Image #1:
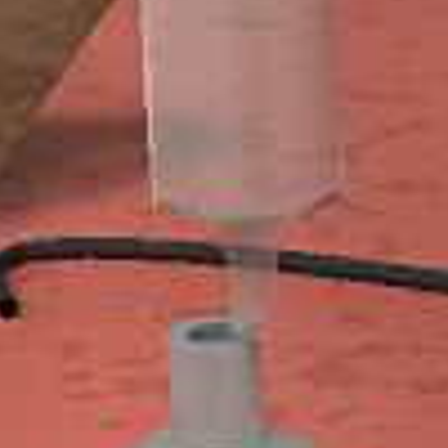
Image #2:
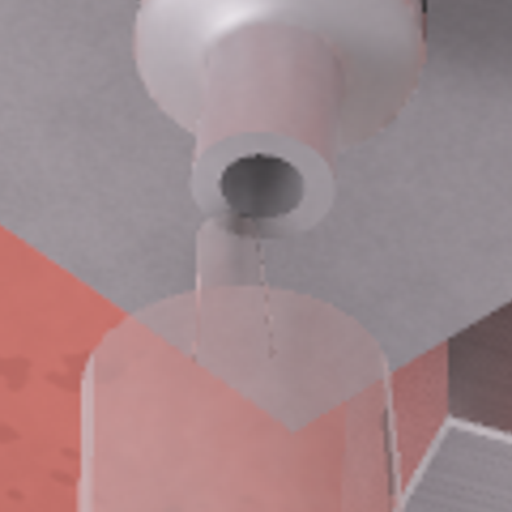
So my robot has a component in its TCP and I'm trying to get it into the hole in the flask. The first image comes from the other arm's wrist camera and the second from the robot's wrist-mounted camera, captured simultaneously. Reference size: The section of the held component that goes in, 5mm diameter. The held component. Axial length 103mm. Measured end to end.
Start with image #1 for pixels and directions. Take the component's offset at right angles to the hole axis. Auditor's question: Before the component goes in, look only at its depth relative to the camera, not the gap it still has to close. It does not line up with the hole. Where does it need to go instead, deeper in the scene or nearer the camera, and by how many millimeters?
Deeper in the scene, 2 mm
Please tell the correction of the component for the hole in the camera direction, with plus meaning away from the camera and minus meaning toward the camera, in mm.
+2 mm
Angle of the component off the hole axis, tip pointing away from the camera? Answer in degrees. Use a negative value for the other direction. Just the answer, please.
-6.8
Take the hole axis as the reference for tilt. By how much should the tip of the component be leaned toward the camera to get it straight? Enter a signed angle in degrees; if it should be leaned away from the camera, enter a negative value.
-6.8°
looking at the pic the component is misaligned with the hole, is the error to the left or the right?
to the right
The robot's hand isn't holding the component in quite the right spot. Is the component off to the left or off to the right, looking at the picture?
It's off to the right.
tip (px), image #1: (254, 332)
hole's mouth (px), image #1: (211, 333)
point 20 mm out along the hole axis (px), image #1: (194, 141)
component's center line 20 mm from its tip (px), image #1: (245, 133)
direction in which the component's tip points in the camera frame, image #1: [0.03, 0.93, 0.38]
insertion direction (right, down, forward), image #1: [0.07, 0.87, 0.48]
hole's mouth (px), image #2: (262, 186)
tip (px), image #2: (229, 234)
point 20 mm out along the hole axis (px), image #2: (237, 407)
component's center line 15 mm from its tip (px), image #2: (236, 405)
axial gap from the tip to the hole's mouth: 0.0 cm
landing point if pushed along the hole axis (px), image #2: (229, 231)
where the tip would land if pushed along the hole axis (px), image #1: (254, 335)
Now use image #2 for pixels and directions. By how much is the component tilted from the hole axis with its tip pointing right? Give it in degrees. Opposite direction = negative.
-6.7
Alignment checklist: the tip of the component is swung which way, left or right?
left
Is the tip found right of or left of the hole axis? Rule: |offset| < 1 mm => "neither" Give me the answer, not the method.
left
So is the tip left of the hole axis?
yes
